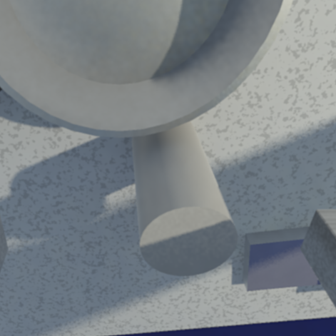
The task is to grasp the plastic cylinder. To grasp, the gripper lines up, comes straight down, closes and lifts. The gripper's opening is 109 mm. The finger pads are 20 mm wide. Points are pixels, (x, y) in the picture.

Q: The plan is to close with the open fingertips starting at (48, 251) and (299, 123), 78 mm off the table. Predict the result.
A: It slips out as the fingers close.
